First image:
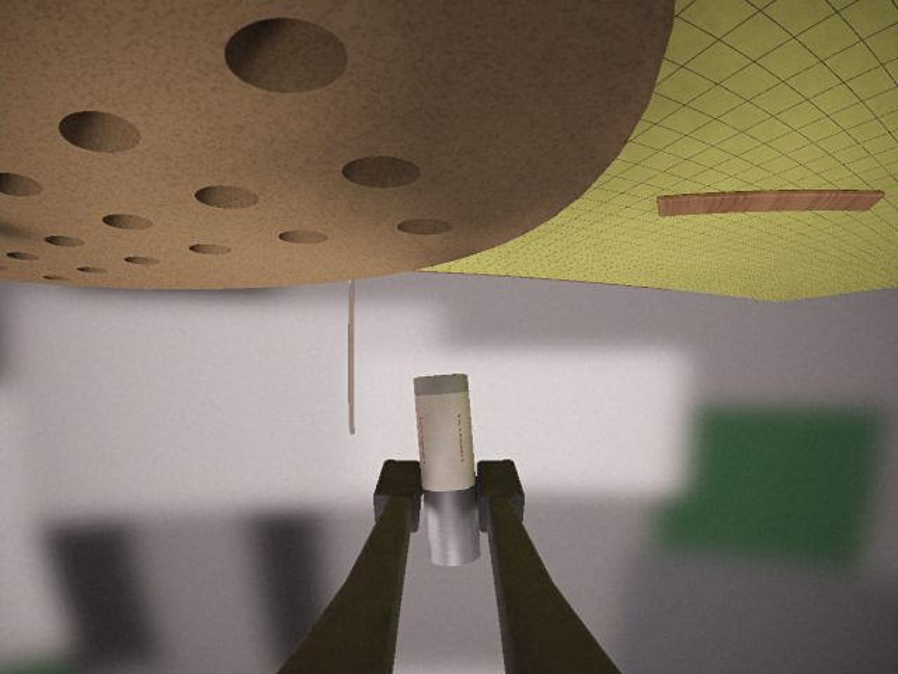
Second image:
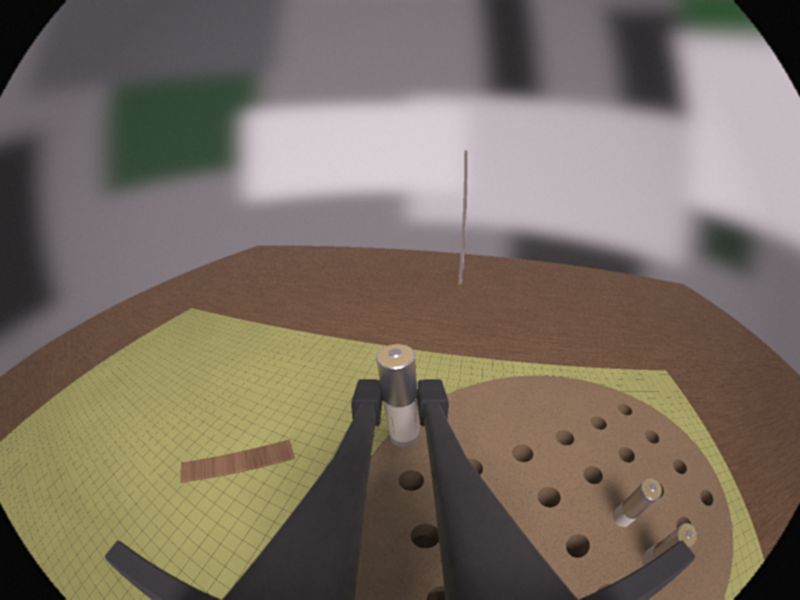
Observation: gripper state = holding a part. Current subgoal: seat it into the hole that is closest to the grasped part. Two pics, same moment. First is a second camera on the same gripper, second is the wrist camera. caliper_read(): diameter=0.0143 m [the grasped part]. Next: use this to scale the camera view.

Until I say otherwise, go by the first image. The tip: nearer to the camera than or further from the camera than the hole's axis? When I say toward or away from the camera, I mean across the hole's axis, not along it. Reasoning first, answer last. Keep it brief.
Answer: The first image: tip at (440,375), hole at (424,227)
The second image: tip at (404,435), hole at (411,480)
Let g be the gap along the axis, d the offset away from the first image's camera, and s the offset to the right in the first image
s ≈ 4.2 mm
In the first image it looks 37.8 mm out along the axis: 0.96 g + 0.29 d - 0.01 s = 37.8
In the second image it looks 21.8 mm out along the axis: 0.51 g + 0.86 d - 0.03 s = 21.8
Solving: g = 38.6 mm, d = 2.6 mm
Answer: Further
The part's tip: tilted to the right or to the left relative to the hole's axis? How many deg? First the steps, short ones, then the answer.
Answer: Tip at (440,375)
50 mm back along its center line: (455,556)
If it were straight, that would be at (440,552)
The difference has a component of 13.7 px to the right
At about 3.64 px/mm, that's 13.7 / 3.64 = 3.8 mm
Its tail end leans asin(3.8 / 50) = 4° that way, so its tip points to the left
Answer: Left, 4°
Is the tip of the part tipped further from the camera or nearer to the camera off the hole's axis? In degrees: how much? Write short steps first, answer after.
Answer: If it were straight, the part would be seen about 93° from end-on
It's seen about 89° from end-on
Its tail end leans 93 - 89 = 4° nearer to the camera, so its tip points further from the camera
Answer: Further, 4°
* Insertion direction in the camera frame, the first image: [0.00, -1.00, 0.04]
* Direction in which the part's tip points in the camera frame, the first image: [-0.08, -0.99, 0.11]
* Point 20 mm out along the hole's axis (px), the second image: (412,461)
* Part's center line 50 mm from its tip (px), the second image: (395,354)
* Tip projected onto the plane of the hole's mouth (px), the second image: (403,476)
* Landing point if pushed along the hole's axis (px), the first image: (440,230)
